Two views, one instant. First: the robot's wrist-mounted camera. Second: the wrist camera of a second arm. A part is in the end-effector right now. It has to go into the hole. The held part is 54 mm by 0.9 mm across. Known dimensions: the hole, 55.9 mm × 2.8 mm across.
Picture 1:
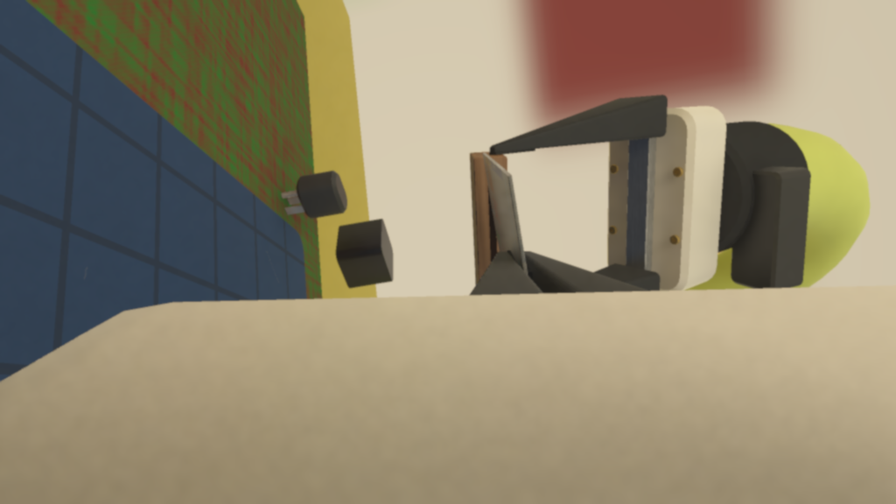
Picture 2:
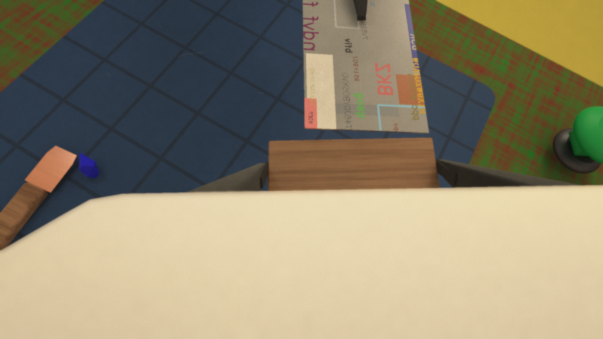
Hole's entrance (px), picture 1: (493, 240)
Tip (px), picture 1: (495, 222)
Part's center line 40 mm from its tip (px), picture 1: (506, 246)
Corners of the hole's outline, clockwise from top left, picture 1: (487, 170), (494, 170), (499, 306), (492, 306)
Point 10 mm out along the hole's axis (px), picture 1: (495, 246)
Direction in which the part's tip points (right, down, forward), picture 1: [0.00, -0.24, 0.97]
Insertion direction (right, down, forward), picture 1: [0.00, -0.24, 0.97]
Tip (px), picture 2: (367, 131)
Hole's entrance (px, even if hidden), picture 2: (348, 145)
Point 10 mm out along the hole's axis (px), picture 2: (347, 124)
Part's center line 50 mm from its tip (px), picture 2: (359, 36)
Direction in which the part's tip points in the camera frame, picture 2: [0.01, 0.94, -0.35]
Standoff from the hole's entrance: 6.2 mm
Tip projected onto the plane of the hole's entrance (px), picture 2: (368, 144)
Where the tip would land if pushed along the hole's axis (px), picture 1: (494, 219)
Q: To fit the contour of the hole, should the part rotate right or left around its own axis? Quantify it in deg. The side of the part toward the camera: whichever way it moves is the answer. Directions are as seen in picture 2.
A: Left, 8 degrees
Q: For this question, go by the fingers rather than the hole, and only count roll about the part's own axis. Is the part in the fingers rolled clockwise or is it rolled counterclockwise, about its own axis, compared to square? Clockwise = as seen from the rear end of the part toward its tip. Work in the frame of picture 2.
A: Counterclockwise
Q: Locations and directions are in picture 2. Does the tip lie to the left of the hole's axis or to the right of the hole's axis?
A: Right
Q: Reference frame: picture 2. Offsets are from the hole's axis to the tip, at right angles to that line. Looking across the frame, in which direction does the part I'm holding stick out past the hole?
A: To the right.
